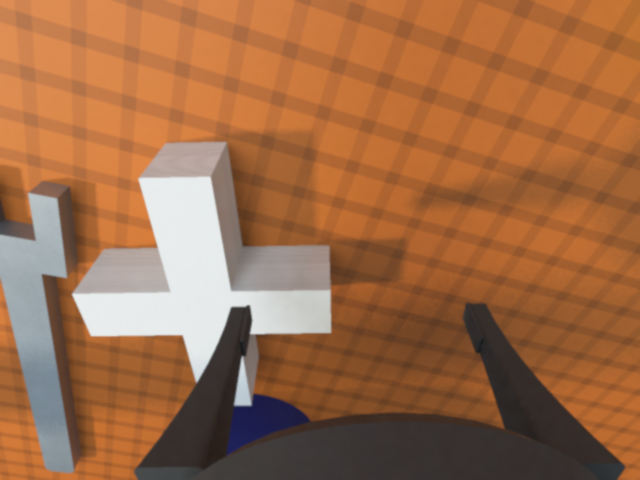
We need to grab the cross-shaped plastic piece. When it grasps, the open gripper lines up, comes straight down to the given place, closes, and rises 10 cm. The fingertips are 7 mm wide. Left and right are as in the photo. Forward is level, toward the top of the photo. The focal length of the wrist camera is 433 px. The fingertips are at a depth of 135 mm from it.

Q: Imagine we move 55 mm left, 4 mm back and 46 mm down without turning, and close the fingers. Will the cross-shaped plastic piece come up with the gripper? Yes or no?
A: Yes

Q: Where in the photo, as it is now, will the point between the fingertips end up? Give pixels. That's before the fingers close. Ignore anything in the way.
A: (213, 239)

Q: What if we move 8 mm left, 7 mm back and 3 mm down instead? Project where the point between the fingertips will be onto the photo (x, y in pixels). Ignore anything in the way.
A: (331, 321)

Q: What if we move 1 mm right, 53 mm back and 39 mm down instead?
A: (347, 335)
